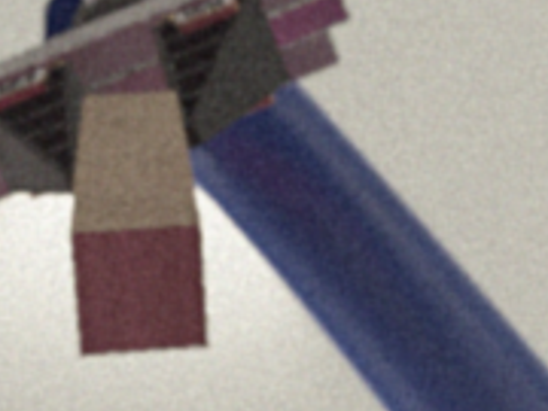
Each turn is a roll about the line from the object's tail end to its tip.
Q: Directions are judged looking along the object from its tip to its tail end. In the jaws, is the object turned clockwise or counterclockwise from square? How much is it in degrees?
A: Clockwise, 19 degrees

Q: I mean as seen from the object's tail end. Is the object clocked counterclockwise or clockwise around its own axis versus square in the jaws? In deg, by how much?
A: Counterclockwise, 19 degrees
